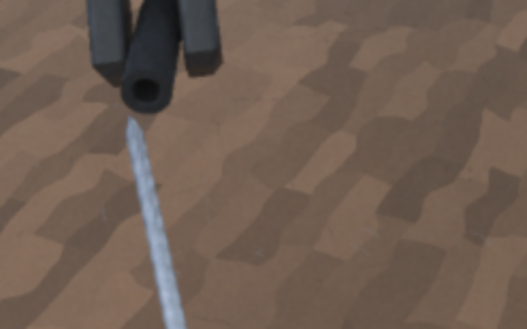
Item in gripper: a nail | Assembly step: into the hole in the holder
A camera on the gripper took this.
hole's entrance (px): (146, 92)
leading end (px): (130, 116)
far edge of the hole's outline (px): (143, 103)
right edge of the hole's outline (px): (160, 95)
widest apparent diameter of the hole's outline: 28 px
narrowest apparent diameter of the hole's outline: 24 px
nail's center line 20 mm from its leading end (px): (155, 232)
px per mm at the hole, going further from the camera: 5.9
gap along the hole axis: 9.7 mm
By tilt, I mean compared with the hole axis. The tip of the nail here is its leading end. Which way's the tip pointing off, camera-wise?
Toward the camera.
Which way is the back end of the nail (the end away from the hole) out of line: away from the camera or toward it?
Away from the camera
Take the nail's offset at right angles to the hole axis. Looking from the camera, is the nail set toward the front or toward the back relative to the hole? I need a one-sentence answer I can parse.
It is set toward the front.
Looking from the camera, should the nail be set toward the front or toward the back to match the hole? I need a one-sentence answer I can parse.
It should be set toward the back.
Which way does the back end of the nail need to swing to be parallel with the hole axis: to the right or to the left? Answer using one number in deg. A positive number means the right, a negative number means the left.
-17
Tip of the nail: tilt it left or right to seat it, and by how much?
Right by 17°
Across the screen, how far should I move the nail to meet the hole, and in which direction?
1.4 mm to the right
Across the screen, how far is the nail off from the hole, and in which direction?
1.4 mm to the left
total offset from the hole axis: 2.6 mm
